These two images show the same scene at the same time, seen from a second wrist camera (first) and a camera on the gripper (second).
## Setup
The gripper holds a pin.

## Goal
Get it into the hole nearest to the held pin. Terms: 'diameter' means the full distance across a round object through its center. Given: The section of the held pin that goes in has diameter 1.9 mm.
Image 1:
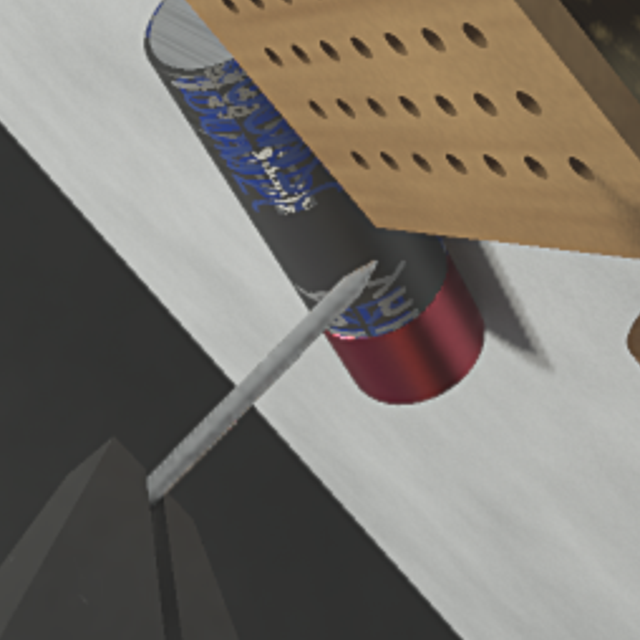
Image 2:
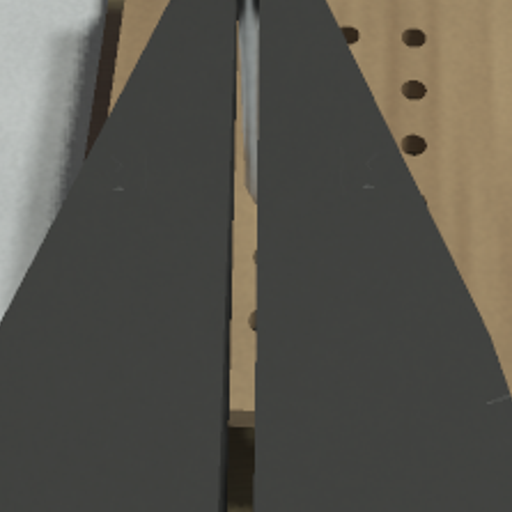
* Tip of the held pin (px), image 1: [376, 261]
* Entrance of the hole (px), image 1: [528, 103]
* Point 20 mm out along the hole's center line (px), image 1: [358, 276]
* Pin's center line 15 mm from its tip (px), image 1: [244, 395]
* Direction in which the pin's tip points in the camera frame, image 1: [0.70, -0.69, 0.16]
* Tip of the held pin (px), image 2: [256, 203]
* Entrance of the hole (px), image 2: [262, 320]
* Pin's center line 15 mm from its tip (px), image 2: [252, 96]
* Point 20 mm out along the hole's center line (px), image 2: [258, 191]
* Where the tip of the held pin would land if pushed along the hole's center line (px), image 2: [259, 319]
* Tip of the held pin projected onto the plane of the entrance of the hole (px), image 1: [529, 105]
